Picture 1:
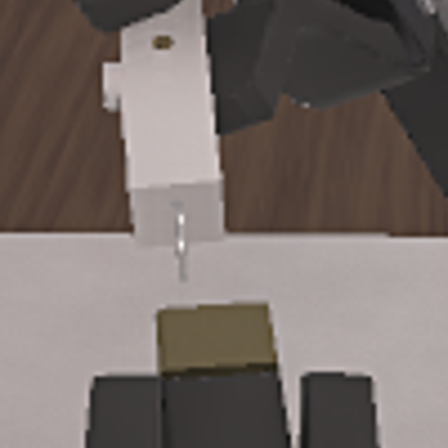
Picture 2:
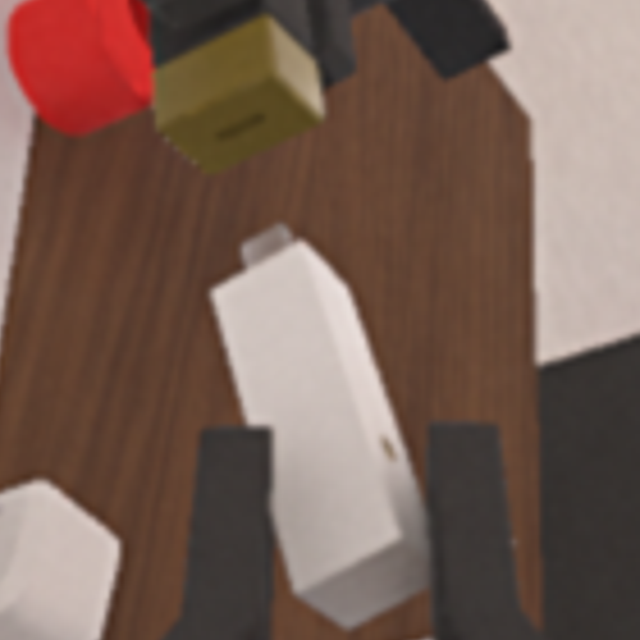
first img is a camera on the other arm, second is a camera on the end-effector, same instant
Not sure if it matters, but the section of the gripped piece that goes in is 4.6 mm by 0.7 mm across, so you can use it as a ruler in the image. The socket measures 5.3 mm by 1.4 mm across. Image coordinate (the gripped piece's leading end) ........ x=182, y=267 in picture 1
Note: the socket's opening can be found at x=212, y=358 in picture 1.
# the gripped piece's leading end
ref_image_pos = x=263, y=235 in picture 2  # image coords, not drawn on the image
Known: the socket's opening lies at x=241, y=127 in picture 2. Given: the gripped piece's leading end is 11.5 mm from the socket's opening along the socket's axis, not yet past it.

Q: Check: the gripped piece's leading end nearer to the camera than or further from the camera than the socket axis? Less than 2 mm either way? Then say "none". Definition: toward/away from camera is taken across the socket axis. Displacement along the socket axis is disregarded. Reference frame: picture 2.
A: none

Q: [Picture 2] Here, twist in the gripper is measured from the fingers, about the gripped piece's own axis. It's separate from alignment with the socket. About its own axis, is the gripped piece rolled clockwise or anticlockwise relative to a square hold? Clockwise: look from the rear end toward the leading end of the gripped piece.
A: anticlockwise

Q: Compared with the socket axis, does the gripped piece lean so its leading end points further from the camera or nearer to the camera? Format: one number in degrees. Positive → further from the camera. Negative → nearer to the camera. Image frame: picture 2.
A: 5

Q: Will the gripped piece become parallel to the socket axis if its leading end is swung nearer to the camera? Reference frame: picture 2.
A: yes

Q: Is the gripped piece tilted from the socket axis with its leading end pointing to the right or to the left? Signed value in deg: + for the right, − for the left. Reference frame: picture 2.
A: -8

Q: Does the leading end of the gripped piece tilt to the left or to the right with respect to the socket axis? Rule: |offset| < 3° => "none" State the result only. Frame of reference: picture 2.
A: left

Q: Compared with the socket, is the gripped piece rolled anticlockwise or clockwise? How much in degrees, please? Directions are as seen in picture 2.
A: clockwise, 3°

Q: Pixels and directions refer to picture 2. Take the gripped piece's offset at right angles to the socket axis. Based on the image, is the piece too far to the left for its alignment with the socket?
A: No

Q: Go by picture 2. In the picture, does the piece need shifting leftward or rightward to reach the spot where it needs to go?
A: It needs shifting leftward.
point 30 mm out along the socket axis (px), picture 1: x=187, y=142
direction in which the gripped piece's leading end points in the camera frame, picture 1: [0.10, 0.69, -0.72]
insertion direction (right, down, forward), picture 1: [0.11, 0.56, -0.82]
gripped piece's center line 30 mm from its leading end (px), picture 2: x=355, y=527
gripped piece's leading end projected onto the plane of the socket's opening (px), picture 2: x=251, y=136
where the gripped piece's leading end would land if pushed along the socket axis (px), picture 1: x=191, y=359
